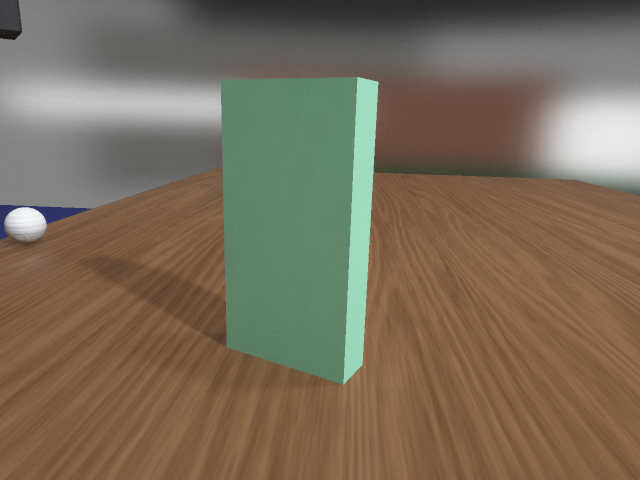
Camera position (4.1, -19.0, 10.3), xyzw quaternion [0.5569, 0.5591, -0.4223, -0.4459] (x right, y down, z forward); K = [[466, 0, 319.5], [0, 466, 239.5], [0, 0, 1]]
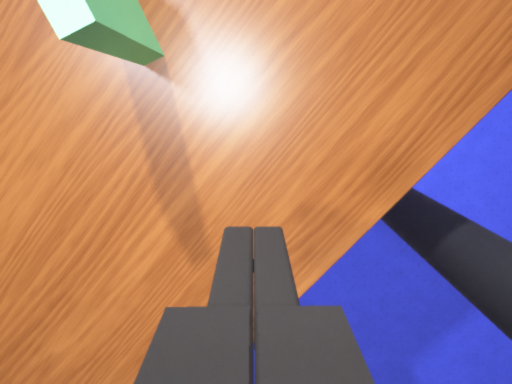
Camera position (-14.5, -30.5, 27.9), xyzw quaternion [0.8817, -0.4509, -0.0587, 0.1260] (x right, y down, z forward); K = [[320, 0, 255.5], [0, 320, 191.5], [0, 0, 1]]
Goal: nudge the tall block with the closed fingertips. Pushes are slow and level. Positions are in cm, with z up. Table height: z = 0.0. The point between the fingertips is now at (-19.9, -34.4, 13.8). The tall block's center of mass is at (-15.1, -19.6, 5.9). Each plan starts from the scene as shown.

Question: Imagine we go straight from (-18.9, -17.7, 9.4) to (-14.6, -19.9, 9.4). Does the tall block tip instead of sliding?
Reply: Yes

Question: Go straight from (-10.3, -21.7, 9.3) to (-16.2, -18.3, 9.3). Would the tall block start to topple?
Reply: Yes.

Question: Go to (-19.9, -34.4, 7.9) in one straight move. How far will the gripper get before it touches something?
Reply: All the way
